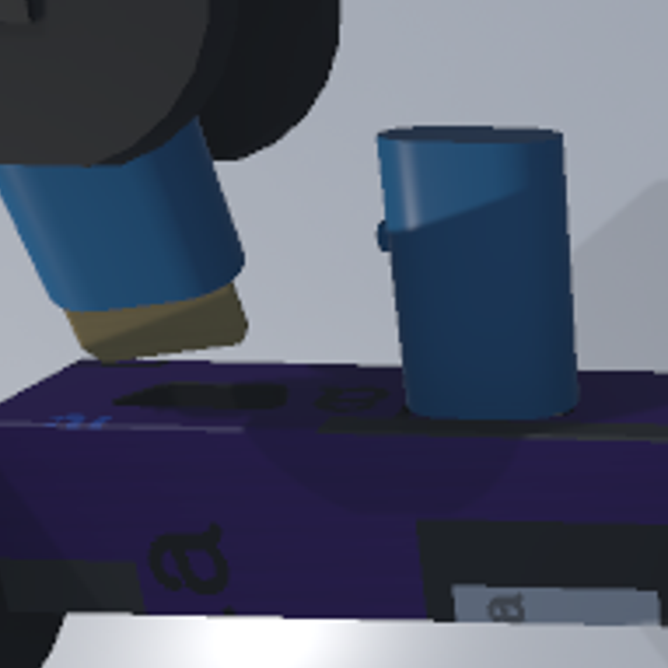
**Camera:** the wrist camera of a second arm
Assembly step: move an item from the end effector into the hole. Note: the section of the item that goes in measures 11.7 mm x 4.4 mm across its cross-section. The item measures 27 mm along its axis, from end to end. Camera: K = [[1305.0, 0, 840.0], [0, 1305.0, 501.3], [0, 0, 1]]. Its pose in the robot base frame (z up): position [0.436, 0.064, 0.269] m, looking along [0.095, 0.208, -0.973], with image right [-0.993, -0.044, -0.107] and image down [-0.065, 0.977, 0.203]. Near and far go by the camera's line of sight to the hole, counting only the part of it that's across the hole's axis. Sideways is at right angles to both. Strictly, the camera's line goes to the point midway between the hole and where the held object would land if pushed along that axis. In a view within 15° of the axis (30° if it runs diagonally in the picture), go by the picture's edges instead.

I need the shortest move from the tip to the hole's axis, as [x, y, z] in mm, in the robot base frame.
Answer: [0.0, -0.6, -3.0]
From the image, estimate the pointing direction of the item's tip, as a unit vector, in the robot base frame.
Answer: [0.02, 0.86, -0.51]
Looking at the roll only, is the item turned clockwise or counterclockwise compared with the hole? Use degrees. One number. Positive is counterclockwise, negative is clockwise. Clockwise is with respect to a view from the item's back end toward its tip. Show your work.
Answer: Across its tip, its midline runs from [106, 348] to [243, 330]
Matched to the hole, that would run from [111, 338] to [239, 340]
So it's rolled about 15° counterclockwise
=> 15
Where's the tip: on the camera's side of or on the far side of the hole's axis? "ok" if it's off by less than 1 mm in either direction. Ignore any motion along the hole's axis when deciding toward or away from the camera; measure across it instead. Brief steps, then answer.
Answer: Tip at [175, 339], hole at [209, 394]
Gap along the axis ≈ 5.5 mm
Pushed straight in, it lands at [188, 407]
Its miss has a component of 10.0 px towards the camera
Scale that way ≈ 3.83 px/mm
Offset = 10.0 / 3.83 = 2.6 mm
=> camera's side
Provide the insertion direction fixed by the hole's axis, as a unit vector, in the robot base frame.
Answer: [0.00, 0.98, -0.19]
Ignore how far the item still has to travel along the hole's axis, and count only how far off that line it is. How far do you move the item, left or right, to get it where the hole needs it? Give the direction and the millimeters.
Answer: 1.7 mm right
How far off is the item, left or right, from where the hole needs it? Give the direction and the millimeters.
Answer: 1.7 mm left
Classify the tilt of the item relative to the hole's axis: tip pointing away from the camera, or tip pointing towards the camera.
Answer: away
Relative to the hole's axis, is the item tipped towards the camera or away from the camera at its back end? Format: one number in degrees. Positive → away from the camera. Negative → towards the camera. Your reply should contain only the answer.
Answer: -17
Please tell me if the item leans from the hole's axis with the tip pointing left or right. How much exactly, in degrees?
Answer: right, 9°
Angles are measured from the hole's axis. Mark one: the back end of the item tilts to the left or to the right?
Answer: left
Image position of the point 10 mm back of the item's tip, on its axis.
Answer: [127, 223]
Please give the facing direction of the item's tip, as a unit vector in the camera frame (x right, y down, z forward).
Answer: [-0.01, 0.74, 0.67]
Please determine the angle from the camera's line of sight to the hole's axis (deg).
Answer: 73°
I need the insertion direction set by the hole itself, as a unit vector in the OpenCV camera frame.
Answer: [-0.02, 0.92, 0.39]
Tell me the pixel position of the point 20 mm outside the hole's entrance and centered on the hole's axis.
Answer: [164, 137]
